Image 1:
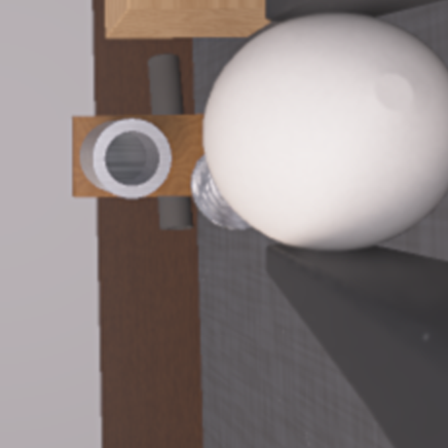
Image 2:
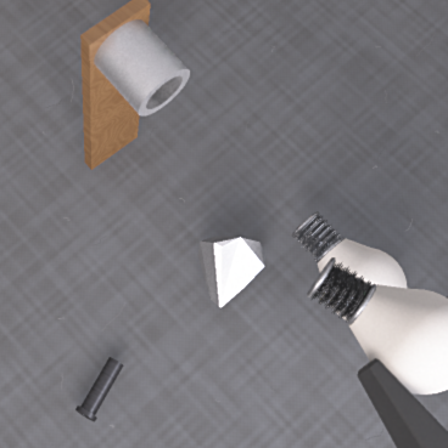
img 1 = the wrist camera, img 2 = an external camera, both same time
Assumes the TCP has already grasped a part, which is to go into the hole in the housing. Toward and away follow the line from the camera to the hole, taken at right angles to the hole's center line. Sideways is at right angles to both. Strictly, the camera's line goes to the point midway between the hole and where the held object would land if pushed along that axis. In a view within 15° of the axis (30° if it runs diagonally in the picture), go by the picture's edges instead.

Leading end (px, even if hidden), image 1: [231, 188]
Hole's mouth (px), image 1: [132, 158]
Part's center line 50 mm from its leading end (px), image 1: [373, 104]
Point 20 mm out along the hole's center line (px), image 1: [148, 160]
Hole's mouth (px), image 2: [164, 92]
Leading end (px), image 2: [319, 276]
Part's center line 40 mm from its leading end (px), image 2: [424, 345]
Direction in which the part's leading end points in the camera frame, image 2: [-0.80, -0.54, 0.24]
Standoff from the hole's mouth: 86.5 mm
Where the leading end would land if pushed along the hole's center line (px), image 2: [157, 97]
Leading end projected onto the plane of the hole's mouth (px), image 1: [131, 168]
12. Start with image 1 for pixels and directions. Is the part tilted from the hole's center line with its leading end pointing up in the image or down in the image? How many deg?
Down, 16.4°
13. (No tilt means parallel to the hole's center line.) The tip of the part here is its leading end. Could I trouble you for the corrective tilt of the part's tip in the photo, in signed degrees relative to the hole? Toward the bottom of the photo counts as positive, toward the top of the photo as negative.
-16.4°
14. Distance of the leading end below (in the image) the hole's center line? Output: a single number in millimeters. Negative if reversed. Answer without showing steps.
3.3
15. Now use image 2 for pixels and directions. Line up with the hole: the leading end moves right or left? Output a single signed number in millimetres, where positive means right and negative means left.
3.0
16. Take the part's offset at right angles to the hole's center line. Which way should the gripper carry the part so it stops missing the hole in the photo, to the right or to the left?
It should carry it to the right.
